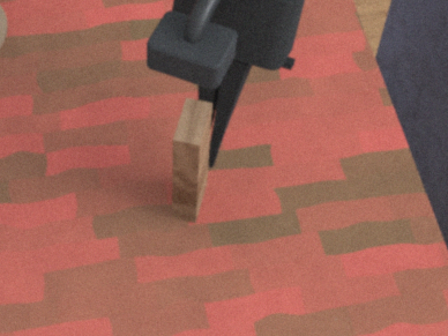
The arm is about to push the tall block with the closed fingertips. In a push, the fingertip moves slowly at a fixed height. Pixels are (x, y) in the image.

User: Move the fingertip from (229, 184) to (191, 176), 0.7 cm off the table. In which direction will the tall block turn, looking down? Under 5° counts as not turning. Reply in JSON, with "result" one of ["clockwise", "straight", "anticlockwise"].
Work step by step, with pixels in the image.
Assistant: In the image, it goes mostly left.
The center of mass is at (191, 163). Projected to the push's height, it's at (189, 196).
The push's line passes above the center of mass.
Pushing left, above the center of mass, turns it counterclockwise.
Answer: {"result": "anticlockwise"}
